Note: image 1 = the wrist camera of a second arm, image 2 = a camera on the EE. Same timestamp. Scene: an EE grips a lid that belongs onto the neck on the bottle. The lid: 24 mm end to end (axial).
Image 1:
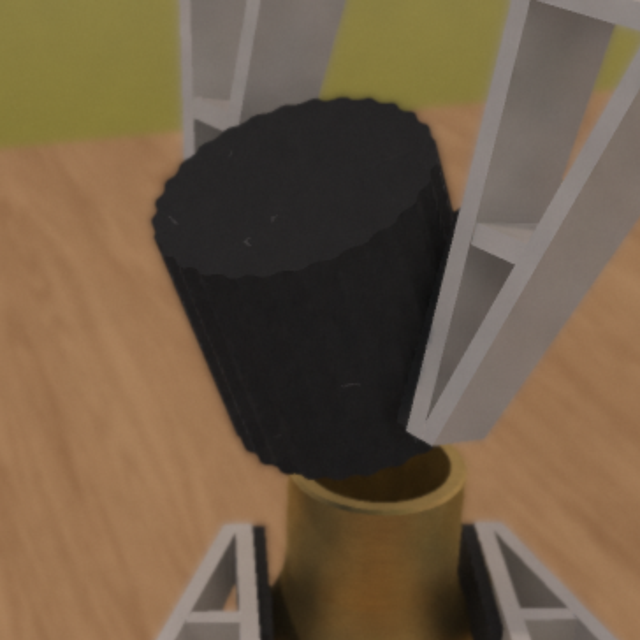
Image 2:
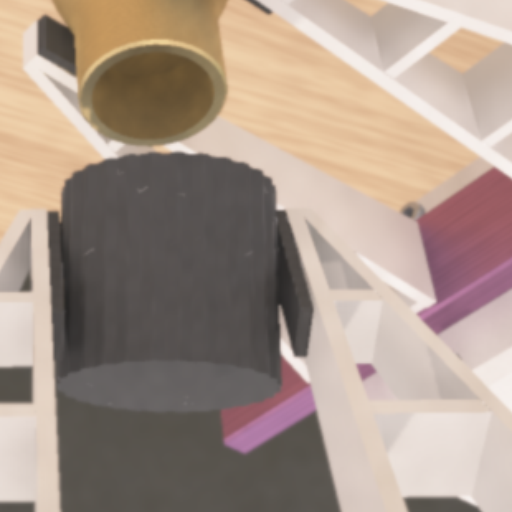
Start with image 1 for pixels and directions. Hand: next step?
Swing the lid's rear end 16° right and 13° away from the camera, pivoting on its leading end. Move the lid 0.002 m right and 0.004 m away from the camera. Then slide it straight on.
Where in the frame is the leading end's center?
(358, 383)
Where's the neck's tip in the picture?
(377, 462)
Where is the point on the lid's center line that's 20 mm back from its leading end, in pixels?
(303, 221)
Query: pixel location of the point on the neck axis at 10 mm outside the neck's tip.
(382, 378)
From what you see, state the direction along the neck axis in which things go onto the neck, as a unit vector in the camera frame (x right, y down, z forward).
[-0.01, 0.84, 0.54]
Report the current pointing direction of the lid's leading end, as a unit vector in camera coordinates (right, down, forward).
[0.29, 0.68, 0.67]
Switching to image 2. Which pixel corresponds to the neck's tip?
(153, 97)
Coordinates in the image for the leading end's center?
(168, 192)
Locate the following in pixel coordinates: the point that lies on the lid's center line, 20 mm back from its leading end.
(168, 352)
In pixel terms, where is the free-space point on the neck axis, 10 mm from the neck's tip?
(158, 156)
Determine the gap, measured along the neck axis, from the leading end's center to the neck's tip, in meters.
0.012 m
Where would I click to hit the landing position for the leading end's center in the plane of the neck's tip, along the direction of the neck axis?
(161, 123)
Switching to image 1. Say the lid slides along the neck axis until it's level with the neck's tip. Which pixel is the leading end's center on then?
(352, 483)
